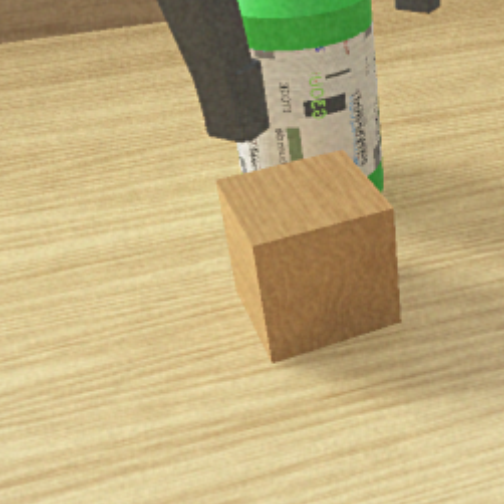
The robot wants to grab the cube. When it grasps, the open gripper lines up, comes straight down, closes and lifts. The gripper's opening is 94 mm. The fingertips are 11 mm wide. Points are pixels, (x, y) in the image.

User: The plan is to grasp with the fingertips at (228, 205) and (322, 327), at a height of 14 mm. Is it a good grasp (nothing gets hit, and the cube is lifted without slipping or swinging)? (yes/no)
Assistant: yes
